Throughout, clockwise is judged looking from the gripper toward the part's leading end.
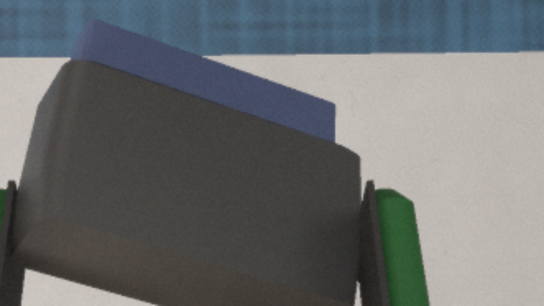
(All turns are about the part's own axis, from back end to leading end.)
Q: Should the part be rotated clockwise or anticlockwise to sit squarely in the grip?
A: Anticlockwise

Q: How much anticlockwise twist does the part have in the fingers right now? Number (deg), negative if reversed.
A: -24

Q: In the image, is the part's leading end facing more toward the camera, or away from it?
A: Away
